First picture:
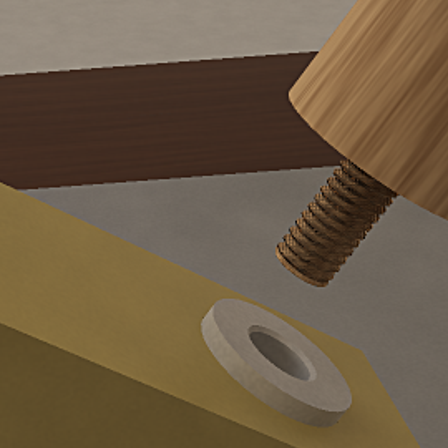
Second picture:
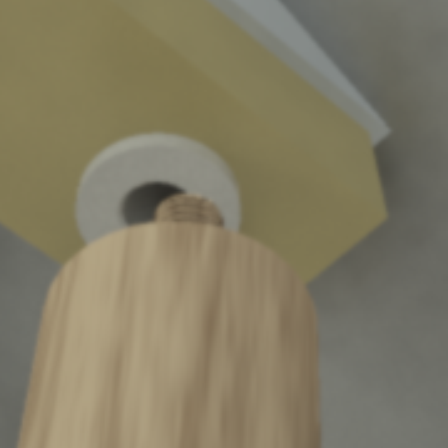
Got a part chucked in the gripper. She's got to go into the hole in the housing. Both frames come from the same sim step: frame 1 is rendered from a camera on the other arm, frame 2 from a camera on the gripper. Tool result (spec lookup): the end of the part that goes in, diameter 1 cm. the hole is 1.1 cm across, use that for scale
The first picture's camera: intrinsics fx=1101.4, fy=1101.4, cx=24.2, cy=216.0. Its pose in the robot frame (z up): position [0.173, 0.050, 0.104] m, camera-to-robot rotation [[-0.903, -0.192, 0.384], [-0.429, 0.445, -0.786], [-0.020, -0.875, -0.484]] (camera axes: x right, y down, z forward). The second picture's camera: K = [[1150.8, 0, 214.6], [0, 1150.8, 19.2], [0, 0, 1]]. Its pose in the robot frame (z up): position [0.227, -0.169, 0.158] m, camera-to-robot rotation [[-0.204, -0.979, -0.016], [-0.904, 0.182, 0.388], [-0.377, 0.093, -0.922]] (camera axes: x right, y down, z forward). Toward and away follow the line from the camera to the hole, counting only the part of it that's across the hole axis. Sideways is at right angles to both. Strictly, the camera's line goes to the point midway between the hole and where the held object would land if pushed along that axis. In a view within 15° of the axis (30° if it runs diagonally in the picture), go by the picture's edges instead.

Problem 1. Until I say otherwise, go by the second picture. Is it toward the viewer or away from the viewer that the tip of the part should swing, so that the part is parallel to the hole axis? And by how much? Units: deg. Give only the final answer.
0.6° away
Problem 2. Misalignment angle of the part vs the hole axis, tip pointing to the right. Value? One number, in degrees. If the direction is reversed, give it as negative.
1.6
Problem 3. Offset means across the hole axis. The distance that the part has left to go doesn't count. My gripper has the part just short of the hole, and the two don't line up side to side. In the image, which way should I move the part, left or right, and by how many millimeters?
Left, 4.5 mm
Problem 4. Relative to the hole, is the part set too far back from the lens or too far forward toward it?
Too far forward toward the lens, 7.3 mm.
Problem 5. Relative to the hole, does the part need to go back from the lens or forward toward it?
Back from the lens, 7.3 mm.
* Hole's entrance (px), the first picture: (282, 352)
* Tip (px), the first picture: (300, 267)
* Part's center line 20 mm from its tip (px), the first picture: (379, 164)
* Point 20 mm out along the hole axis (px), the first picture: (362, 251)
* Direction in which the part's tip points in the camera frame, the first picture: [-0.48, 0.78, 0.41]
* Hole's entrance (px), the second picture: (158, 214)
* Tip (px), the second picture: (188, 220)
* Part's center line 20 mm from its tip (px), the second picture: (180, 321)
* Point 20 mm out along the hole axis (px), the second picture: (152, 305)
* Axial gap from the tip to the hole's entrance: 0.0106 m
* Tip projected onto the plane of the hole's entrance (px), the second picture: (190, 176)
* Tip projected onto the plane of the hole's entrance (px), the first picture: (260, 318)
